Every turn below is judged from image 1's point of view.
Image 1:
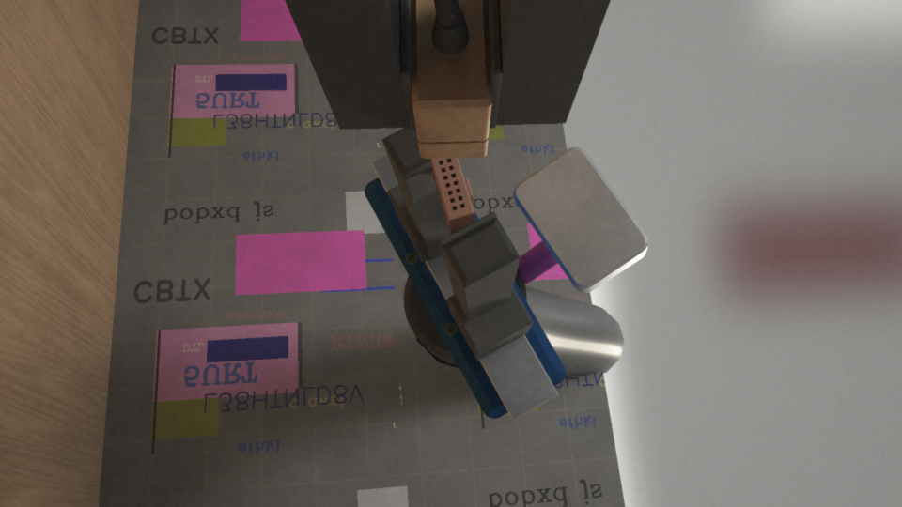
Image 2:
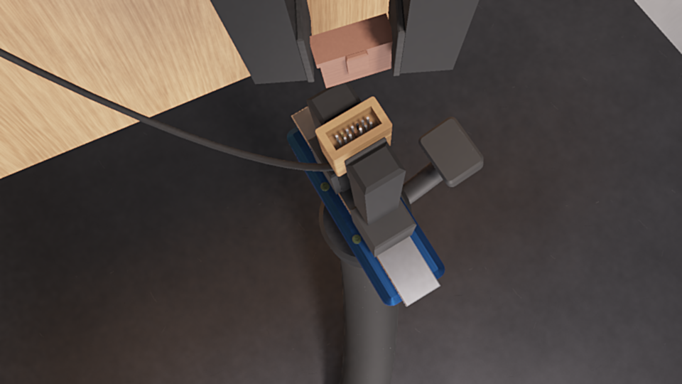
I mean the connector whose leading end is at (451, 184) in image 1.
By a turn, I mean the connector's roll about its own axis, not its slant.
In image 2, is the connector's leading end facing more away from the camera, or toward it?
away

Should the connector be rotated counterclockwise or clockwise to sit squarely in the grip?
counterclockwise

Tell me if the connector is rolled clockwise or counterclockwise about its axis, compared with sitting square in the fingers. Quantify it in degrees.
clockwise, 12.9°
